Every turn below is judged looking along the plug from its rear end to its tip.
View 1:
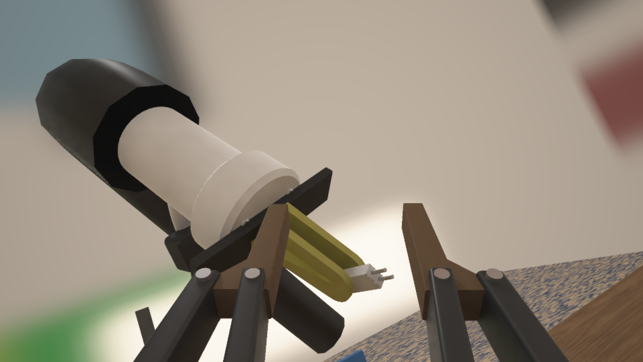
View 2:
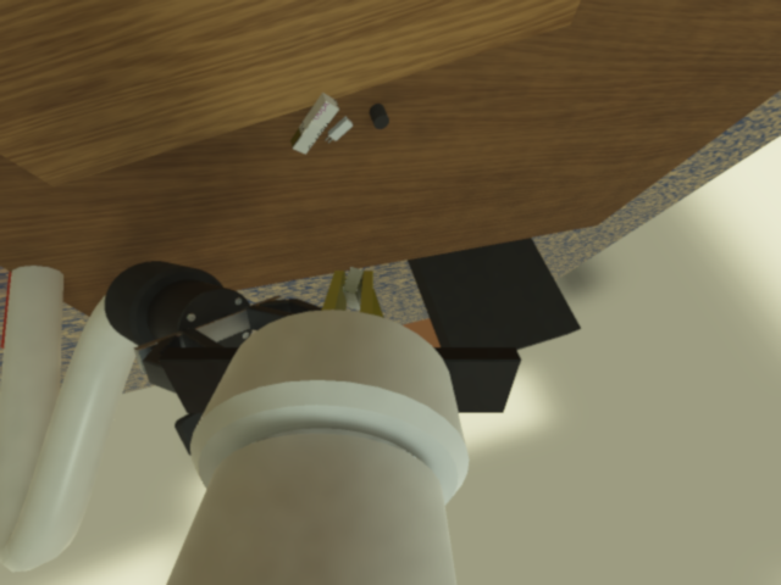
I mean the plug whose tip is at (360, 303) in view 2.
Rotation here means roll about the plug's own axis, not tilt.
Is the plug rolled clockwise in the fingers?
yes
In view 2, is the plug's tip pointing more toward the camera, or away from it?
away
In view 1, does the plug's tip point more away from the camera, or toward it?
toward
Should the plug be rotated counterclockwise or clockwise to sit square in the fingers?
counterclockwise
